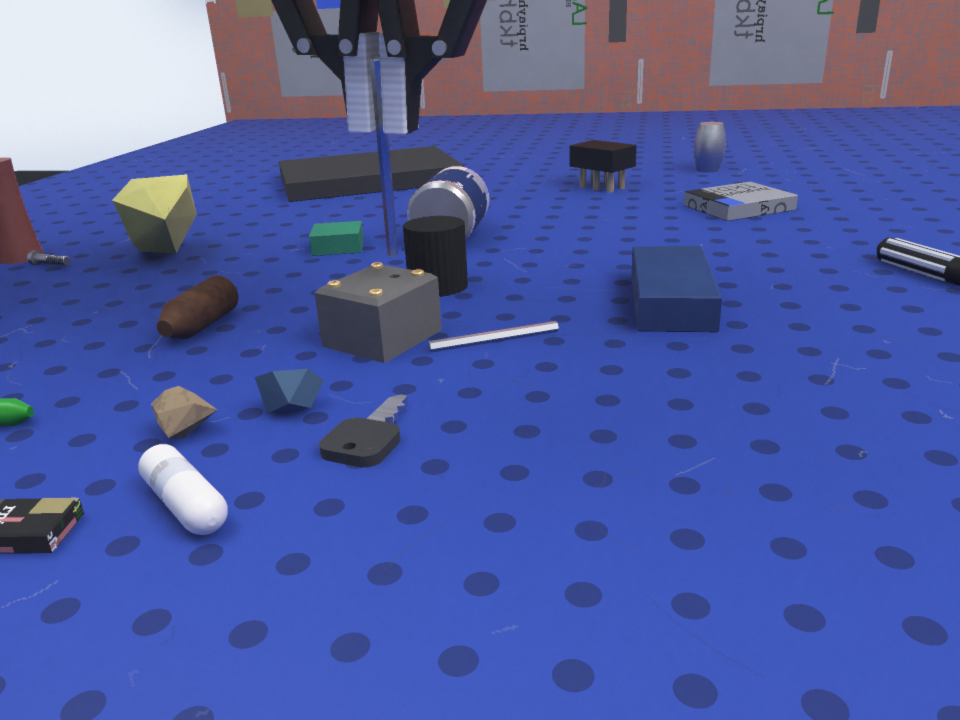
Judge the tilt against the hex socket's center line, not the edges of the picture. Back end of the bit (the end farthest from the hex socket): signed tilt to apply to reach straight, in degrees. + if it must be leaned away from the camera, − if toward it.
13°
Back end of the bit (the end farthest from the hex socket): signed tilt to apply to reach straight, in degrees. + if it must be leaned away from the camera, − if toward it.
13°
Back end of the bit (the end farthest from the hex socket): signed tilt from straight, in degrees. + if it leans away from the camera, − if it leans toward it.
-13°
